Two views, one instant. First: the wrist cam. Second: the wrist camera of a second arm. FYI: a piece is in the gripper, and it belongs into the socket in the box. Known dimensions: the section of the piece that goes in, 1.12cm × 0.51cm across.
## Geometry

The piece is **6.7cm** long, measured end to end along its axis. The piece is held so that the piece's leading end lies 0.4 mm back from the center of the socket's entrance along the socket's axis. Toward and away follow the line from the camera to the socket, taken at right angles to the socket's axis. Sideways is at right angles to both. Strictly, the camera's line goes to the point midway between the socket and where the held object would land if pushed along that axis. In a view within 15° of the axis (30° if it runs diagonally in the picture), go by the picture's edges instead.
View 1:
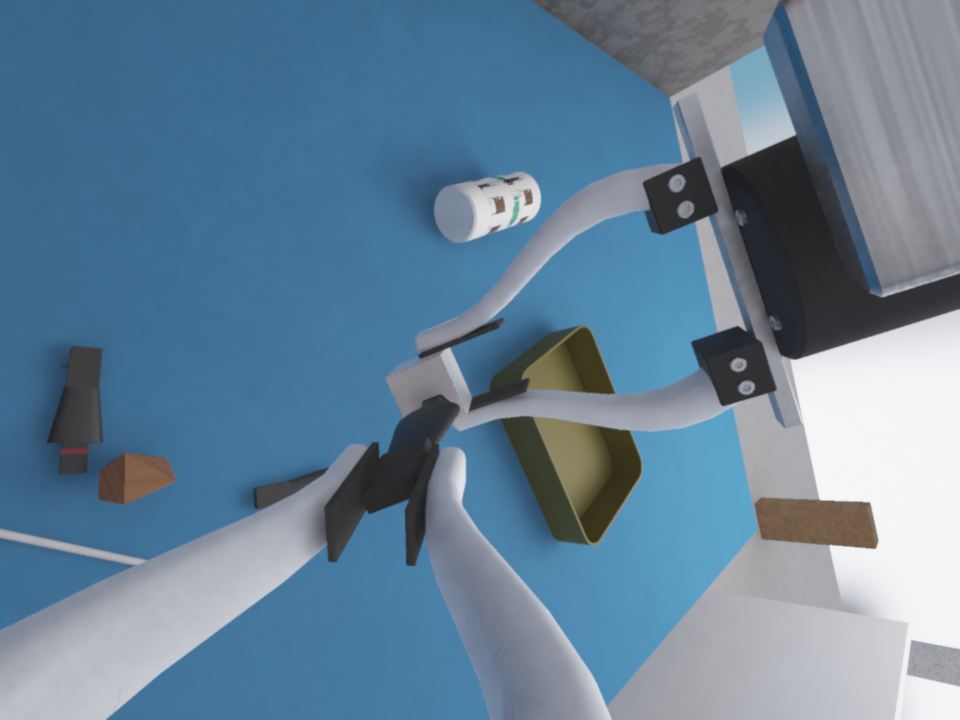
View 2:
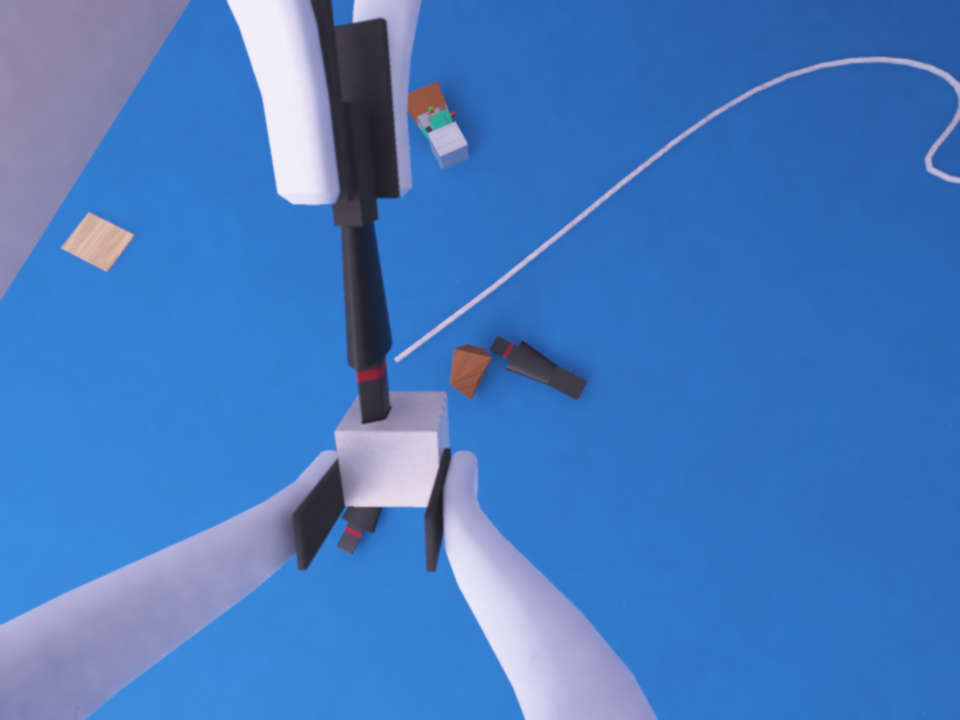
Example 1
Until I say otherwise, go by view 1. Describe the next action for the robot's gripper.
It's lined up and straight, so guide it straight in.
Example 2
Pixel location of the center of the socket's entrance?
[434, 404]
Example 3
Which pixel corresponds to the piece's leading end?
[435, 404]
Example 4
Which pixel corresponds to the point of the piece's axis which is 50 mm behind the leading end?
[405, 462]
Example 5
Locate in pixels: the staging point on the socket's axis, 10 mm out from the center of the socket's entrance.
[430, 413]
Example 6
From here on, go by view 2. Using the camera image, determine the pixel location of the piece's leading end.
[377, 411]
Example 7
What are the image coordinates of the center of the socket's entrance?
[377, 412]
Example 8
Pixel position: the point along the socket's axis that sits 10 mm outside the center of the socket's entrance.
[373, 375]
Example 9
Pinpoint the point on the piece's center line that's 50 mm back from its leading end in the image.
[355, 197]
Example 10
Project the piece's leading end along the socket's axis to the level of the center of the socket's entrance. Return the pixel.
[377, 412]
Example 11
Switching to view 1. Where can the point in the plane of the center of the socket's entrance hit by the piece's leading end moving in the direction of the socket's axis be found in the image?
[435, 404]
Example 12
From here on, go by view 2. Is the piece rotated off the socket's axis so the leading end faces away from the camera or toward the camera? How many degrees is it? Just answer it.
Away, 1°
